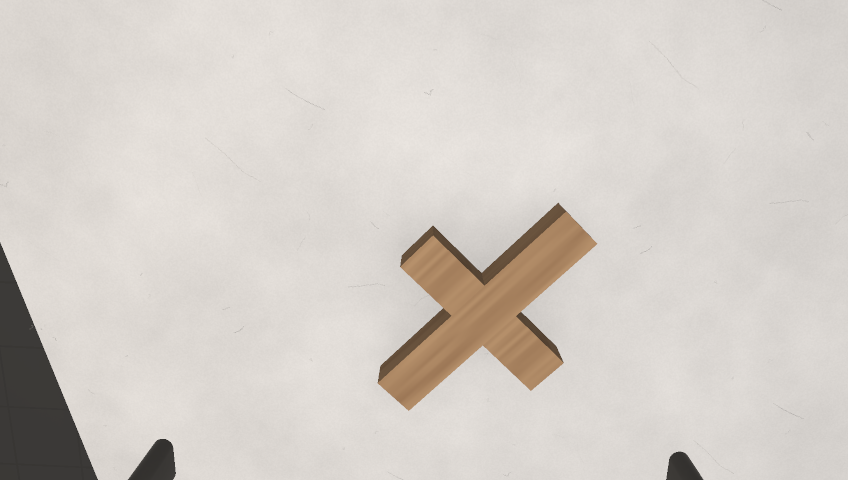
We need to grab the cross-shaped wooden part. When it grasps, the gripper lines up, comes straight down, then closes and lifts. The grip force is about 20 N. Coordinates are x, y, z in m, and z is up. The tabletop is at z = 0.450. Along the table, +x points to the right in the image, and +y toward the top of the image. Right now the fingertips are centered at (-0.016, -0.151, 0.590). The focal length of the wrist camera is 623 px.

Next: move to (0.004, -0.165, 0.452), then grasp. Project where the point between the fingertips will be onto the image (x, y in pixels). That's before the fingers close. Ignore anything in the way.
(473, 288)

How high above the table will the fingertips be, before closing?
0.002 m

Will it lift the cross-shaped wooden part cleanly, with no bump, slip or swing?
Yes.
